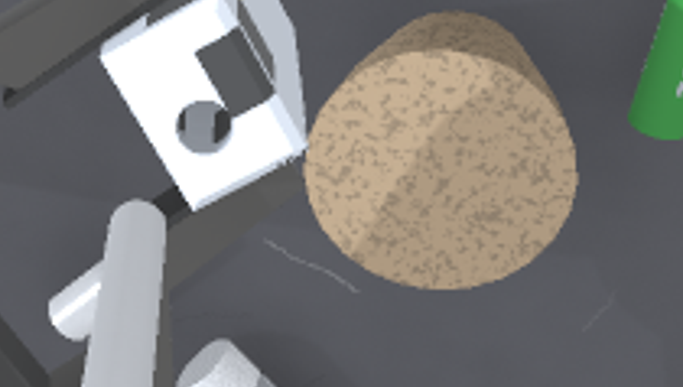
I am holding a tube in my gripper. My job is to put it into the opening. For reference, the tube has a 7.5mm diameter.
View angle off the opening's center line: 20°
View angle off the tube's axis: 24°
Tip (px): (138, 226)
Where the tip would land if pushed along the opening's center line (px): (146, 161)
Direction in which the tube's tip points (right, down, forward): [0.00, -0.50, 0.86]
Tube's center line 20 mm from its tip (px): (129, 293)
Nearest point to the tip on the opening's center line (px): (201, 190)

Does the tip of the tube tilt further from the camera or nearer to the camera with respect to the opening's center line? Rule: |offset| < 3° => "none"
none

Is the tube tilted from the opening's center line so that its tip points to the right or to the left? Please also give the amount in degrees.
0°
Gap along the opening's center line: 24 mm

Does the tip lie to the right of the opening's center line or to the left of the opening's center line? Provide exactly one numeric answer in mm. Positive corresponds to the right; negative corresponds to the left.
-8

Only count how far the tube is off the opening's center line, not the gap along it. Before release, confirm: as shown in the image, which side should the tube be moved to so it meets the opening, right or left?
Right
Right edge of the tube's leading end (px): (166, 229)
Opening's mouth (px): (204, 127)

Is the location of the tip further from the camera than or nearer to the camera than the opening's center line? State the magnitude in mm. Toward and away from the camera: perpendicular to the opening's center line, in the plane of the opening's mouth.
6 mm further

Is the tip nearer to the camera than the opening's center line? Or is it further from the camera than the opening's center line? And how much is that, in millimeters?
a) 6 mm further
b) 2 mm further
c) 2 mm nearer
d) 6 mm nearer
a
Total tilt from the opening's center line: 0°
